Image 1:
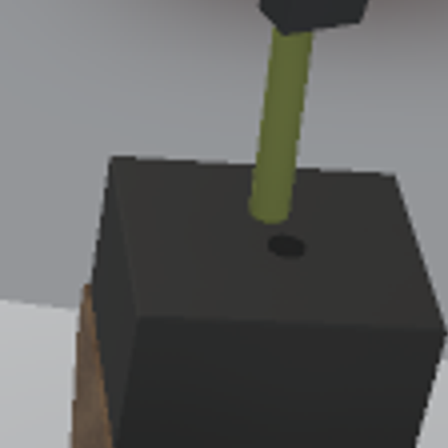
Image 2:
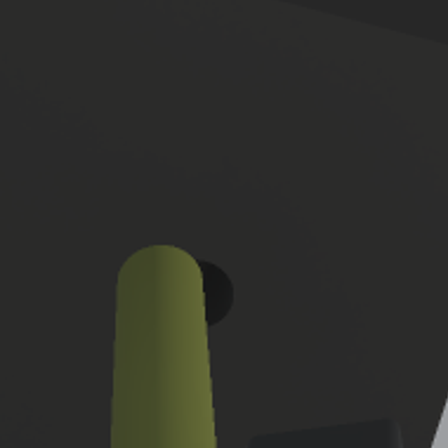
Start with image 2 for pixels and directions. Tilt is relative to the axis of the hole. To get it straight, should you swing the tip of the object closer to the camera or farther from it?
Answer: closer
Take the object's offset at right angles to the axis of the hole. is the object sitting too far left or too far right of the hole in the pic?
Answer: too far left
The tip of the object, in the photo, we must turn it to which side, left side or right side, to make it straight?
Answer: right
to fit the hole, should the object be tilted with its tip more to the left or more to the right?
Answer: right
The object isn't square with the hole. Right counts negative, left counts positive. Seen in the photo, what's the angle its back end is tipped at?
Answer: -5°
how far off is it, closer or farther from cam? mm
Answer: closer, 7 mm
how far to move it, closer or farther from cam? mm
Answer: farther, 7 mm
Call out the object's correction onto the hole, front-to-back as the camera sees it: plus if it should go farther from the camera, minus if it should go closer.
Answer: +7 mm
